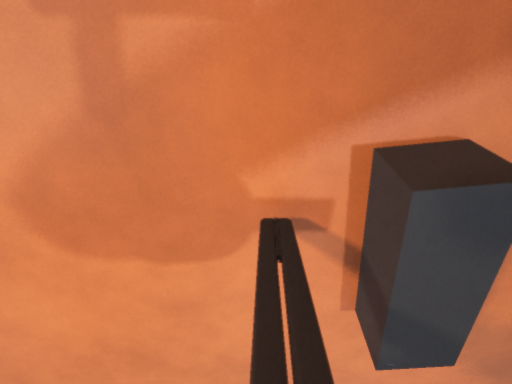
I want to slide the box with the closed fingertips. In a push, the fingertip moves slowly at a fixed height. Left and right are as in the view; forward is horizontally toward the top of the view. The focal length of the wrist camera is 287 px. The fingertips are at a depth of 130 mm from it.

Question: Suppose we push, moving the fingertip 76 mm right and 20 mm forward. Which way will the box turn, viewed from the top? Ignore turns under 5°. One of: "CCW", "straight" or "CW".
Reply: CW
